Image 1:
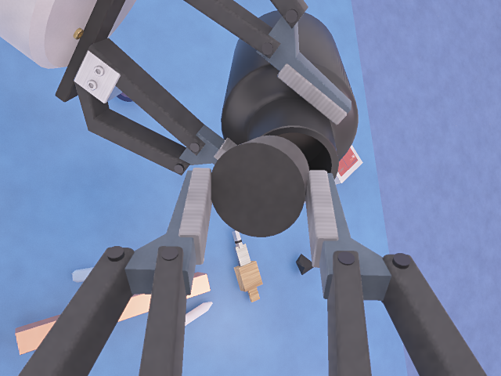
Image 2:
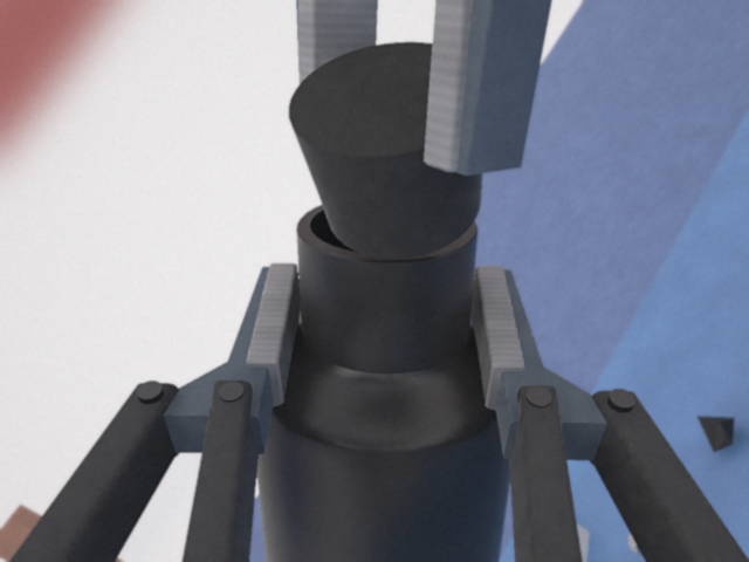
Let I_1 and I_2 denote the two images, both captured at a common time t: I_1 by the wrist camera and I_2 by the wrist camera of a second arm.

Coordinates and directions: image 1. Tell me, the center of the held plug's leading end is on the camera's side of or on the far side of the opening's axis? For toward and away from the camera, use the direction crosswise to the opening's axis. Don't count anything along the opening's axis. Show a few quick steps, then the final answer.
Image 1: leading end at x=271, y=173, opening at x=291, y=167
Image 2: leading end at x=403, y=202, opening at x=387, y=223
Let g be the gap along the axis, d the offset away from image 1's camera, and s the offset to the right in image 1
s ≈ -8.3 mm
In image 1 it looks 1.8 mm out along the axis: 0.57 g + 0.82 d + 0.03 s = 1.8
In image 2 it looks 4.1 mm out along the axis: 0.93 g + 0.23 d + 0.28 s = 4.1
Solving: g = 7.6 mm, d = -2.8 mm
Final answer: Camera's side
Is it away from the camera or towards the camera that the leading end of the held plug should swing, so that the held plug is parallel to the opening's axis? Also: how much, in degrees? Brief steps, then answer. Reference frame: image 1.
Leading end at x=271, y=173
20 mm back along its center line: x=258, y=187
If it were straight, that would be at x=270, y=205
The difference has a component of 15.3 px towards the camera
At about 2.21 px/mm, that's 15.3 / 2.21 = 6.9 mm
Its rear end leans asin(6.9 / 20) = 20° that way, so its leading end points away from the camera
Final answer: Towards, 20 degrees
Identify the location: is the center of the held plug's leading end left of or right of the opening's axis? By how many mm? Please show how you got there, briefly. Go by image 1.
Leading end at x=271, y=173, opening at x=291, y=167
Gap along the axis ≈ 7.6 mm
Pushed straight in, it lands at x=271, y=162
Its miss has a component of 20.2 px left
Scale that way ≈ 2.44 px/mm
Offset = 20.2 / 2.44 = 8.3 mm
Final answer: Left, 8.3 mm
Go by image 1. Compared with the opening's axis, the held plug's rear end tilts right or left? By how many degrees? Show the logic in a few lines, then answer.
Leading end at x=271, y=173
20 mm back along its center line: x=258, y=187
If it were straight, that would be at x=270, y=205
The difference has a component of 11.1 px left
At about 2.81 px/mm, that's 11.1 / 2.81 = 4.0 mm
Its rear end leans asin(4.0 / 20) = 12° that way, so its leading end points right
Final answer: Left, 12 degrees
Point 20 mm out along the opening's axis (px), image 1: x=293, y=197
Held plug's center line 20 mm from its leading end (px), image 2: x=389, y=116
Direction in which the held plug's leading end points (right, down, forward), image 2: [0.15, 0.65, 0.74]
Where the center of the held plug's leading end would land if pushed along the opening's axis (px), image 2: x=402, y=238
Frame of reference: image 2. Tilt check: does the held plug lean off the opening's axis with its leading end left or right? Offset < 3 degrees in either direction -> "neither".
Right
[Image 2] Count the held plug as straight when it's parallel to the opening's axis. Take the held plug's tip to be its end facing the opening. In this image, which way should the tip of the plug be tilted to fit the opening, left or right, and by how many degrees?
Left, 8 degrees
